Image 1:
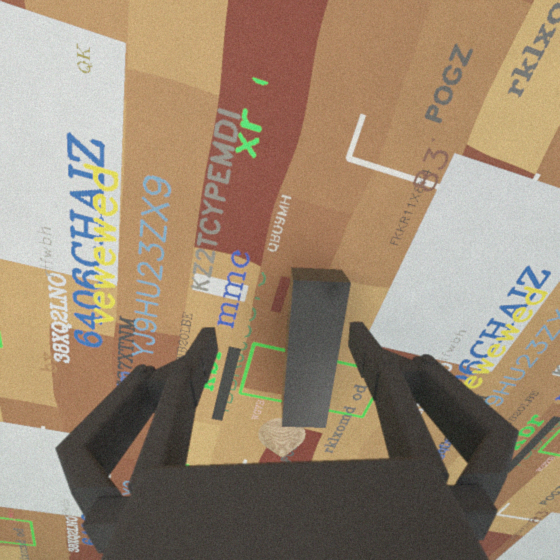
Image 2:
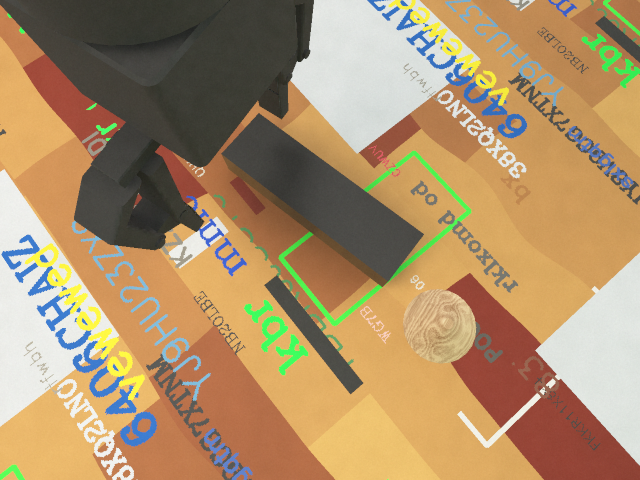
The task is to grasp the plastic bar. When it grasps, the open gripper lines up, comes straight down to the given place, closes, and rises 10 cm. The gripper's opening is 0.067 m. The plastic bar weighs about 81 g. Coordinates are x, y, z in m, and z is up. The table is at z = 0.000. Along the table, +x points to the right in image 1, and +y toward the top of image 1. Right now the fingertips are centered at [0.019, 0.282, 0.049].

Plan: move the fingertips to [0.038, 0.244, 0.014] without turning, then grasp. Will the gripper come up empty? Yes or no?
No

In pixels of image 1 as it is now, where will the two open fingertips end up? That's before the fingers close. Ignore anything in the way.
[259, 354] and [356, 351]

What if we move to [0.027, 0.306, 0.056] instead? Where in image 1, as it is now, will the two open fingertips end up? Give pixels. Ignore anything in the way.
[225, 304] and [375, 299]

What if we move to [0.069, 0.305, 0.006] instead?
[307, 268] and [413, 264]
